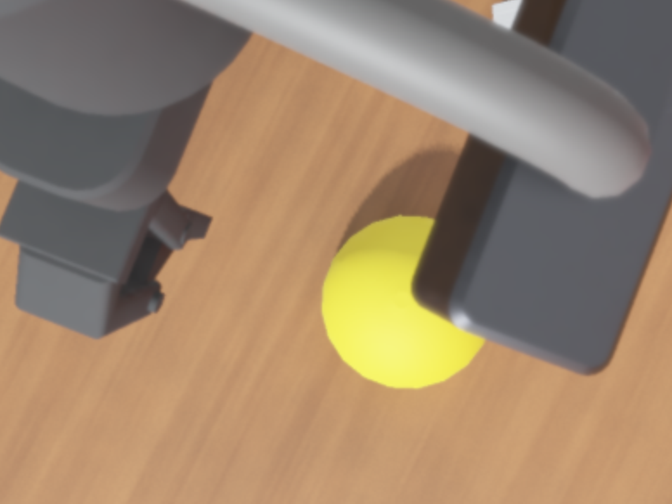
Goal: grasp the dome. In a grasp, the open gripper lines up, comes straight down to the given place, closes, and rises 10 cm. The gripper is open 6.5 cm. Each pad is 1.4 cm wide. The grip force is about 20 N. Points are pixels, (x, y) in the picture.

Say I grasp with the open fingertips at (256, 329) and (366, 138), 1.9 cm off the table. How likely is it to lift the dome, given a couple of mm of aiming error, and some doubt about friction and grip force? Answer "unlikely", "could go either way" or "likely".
unlikely
